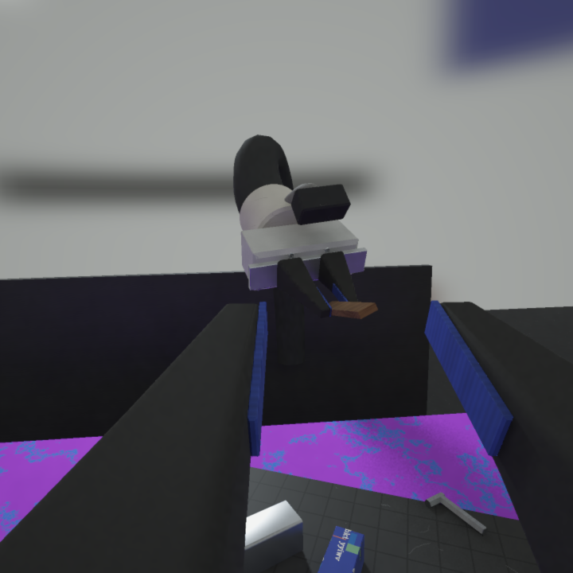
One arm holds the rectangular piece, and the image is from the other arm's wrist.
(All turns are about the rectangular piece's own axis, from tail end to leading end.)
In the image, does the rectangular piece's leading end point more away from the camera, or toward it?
Toward
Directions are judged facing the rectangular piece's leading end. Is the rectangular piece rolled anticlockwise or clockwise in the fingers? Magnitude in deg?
15° anticlockwise
